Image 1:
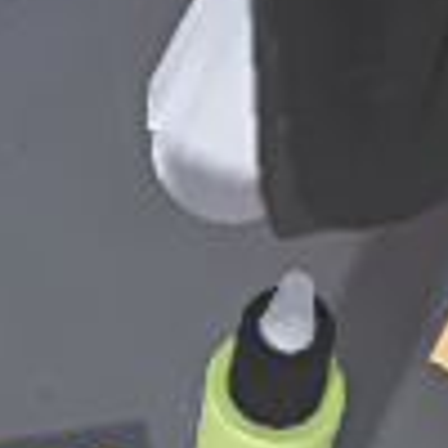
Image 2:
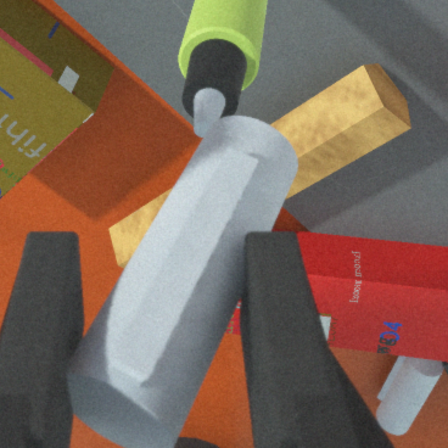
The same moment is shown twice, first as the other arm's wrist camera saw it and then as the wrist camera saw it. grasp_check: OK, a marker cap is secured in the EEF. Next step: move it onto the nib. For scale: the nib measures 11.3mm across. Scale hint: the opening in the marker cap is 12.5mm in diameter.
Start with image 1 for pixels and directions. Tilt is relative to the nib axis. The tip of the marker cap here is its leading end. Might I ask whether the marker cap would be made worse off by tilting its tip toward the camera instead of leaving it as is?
No
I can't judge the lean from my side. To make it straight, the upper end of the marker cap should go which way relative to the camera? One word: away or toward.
away
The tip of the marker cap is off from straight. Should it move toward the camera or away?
toward
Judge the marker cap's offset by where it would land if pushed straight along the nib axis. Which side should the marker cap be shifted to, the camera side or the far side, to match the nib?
The camera side, 5.6 mm.
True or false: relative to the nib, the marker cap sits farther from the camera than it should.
True
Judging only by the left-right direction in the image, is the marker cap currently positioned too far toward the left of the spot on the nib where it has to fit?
Yes
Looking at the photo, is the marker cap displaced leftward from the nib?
Yes
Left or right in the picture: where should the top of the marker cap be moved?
Left
